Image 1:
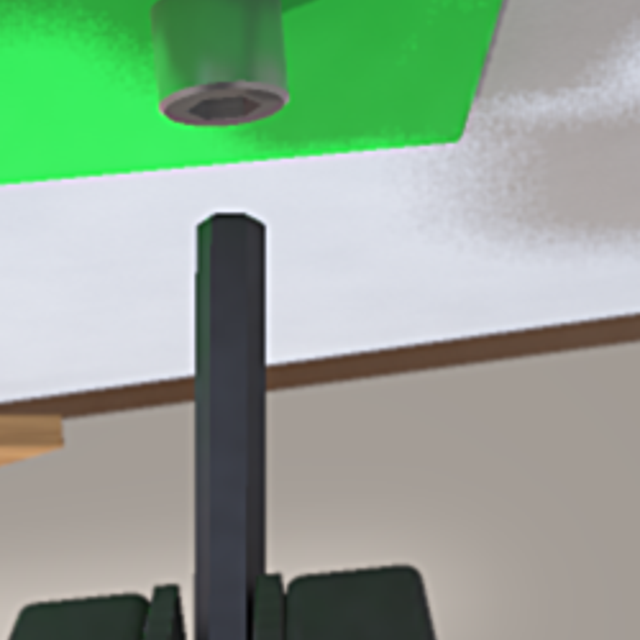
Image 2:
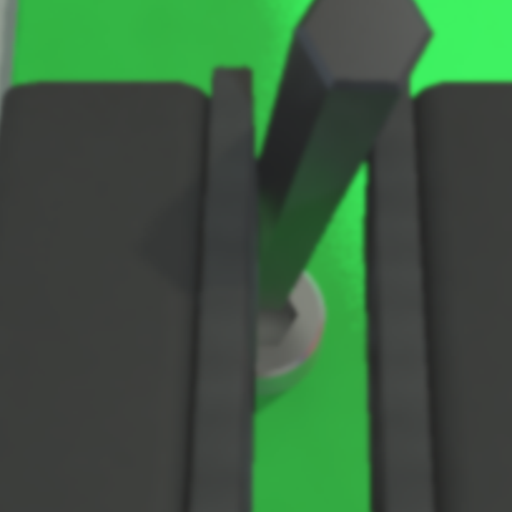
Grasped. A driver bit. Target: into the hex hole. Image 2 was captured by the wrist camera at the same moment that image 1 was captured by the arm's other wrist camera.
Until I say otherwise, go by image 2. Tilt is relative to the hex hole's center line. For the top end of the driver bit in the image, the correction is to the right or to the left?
left
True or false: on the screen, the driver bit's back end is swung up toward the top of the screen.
False
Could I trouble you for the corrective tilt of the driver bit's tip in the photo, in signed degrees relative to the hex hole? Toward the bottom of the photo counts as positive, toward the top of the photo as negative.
+5°
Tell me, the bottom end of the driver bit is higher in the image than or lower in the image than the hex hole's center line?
Higher
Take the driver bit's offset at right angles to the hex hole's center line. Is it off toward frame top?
Yes
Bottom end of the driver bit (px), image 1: [231, 221]
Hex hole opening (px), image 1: [224, 108]
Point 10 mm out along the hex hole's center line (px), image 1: [236, 239]
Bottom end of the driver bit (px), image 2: [262, 277]
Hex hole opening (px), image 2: [260, 313]
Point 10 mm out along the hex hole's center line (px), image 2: [258, 281]
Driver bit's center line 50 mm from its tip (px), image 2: [345, 78]
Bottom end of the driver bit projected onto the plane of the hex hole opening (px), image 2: [264, 305]
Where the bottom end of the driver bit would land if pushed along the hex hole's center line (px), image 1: [221, 111]
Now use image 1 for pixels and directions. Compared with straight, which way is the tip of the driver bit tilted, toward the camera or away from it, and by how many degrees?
Away from the camera, 5°
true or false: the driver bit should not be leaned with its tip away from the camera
true
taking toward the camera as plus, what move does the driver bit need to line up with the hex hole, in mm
+0.7 mm
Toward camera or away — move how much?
0.7 mm toward the camera.
